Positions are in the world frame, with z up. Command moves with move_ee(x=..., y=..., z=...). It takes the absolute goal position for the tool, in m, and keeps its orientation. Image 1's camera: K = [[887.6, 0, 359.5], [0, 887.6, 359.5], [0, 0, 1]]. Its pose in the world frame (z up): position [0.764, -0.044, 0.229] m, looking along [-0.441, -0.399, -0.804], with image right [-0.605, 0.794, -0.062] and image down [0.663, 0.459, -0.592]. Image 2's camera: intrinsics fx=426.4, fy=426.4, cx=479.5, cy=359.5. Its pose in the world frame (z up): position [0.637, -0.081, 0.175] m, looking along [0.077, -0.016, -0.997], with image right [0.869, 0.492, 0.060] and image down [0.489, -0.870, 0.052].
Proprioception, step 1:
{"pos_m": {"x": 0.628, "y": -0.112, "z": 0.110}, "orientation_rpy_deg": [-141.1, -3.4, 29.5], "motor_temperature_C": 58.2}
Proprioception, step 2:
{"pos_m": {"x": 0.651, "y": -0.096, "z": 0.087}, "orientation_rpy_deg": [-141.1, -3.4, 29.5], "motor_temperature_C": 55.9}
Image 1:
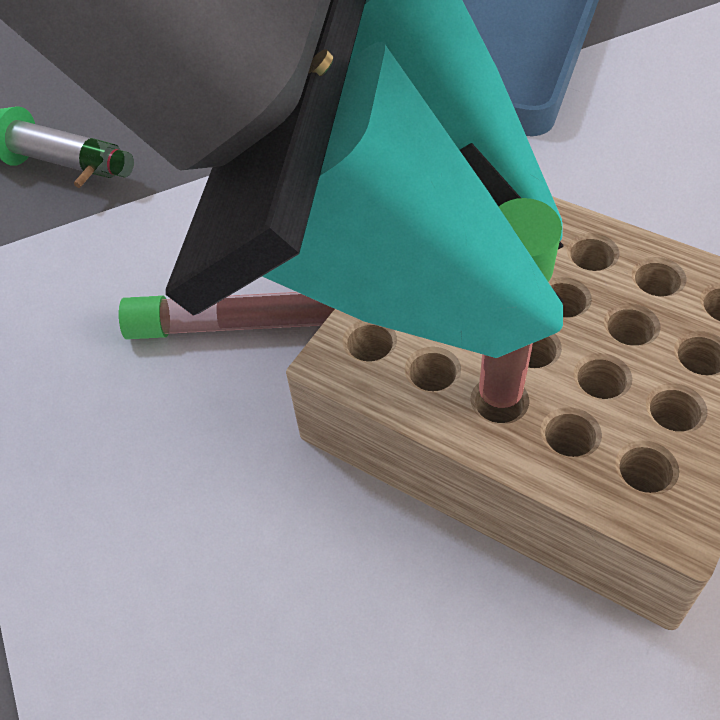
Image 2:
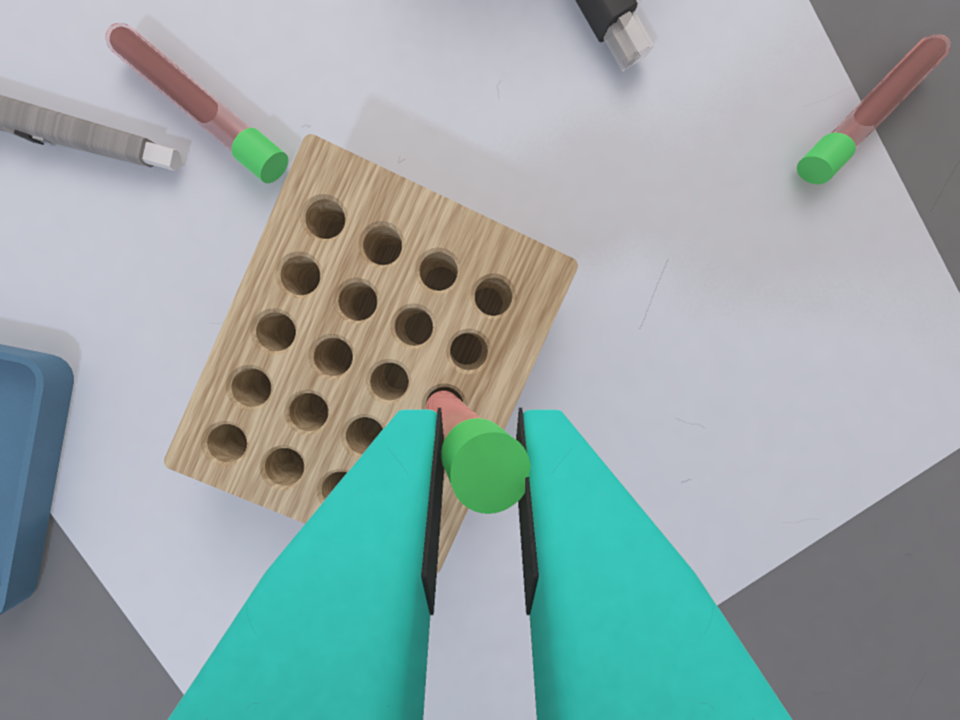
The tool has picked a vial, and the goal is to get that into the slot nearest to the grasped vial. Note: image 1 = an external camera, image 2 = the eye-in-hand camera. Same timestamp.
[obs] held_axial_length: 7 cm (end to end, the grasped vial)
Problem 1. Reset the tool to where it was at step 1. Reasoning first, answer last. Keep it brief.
Now at {"x": 0.651, "y": -0.096, "z": 0.087}
Move by {"x": -0.023, "y": -0.016, "z": 0.023}
x: 0.651 - 0.023 = 0.628
y: -0.096 - 0.016 = -0.112
z: 0.087 + 0.023 = 0.110
Final answer: move_ee(x=0.628, y=-0.112, z=0.110)
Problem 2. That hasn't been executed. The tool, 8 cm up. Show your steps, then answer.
Now at {"x": 0.651, "y": -0.096, "z": 0.087}
Move by {"x": 0.000, "y": 0.000, "z": 0.080}
x: 0.651 + 0.000 = 0.651
y: -0.096 + 0.000 = -0.096
z: 0.087 + 0.080 = 0.167
Final answer: move_ee(x=0.651, y=-0.096, z=0.167)
